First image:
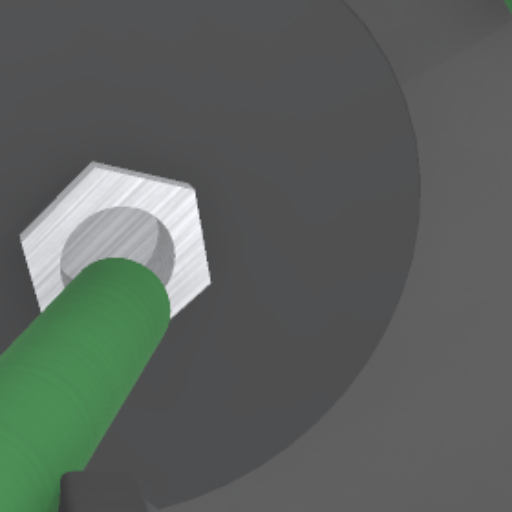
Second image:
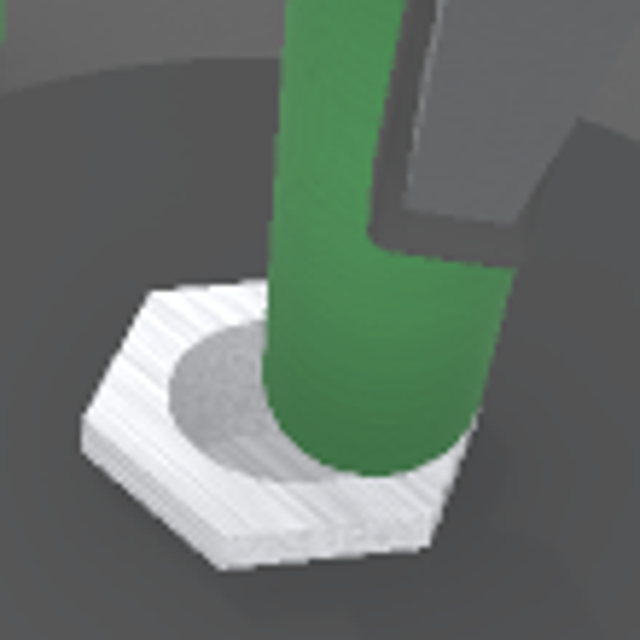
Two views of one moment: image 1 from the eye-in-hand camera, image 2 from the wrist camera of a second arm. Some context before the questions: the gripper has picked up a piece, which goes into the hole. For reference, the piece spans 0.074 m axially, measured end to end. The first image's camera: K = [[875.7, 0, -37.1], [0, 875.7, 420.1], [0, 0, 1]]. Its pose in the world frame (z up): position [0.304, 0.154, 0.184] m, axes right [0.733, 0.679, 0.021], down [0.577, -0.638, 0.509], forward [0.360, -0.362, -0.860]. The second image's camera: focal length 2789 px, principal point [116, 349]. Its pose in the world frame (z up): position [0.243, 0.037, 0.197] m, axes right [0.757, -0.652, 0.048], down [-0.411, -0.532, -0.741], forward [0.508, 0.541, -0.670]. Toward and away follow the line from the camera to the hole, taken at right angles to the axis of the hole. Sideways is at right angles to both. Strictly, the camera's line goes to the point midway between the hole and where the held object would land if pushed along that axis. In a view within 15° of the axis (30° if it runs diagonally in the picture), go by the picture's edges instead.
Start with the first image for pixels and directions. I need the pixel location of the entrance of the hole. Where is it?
[117, 263]
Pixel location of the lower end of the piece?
[117, 308]
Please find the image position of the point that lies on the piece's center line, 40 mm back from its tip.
[26, 429]
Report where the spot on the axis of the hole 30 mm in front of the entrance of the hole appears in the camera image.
[159, 350]
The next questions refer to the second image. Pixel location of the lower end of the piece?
[372, 373]
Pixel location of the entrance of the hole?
[286, 399]
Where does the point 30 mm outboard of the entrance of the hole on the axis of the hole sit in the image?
[326, 68]
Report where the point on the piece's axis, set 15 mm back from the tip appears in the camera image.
[386, 287]
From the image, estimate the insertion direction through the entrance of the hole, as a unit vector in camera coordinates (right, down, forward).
[-0.05, 0.74, 0.67]
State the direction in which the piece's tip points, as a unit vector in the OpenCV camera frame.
[0.02, 0.39, 0.92]
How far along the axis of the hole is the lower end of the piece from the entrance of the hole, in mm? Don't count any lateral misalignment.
3.6 mm
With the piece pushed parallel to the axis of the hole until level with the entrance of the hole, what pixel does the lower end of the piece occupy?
[367, 408]
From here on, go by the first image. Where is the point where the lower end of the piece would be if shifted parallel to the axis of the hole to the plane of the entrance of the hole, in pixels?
[113, 299]
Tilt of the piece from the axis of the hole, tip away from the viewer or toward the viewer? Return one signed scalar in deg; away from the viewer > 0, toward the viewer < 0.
13
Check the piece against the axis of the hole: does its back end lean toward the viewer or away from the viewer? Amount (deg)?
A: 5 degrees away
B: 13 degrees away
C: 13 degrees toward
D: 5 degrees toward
C
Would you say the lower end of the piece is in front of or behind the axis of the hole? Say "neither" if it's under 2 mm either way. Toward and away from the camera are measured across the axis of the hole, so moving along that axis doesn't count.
Behind
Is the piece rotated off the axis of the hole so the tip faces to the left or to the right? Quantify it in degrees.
Right, 22 degrees
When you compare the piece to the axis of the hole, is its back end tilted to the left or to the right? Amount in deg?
Left, 22 degrees
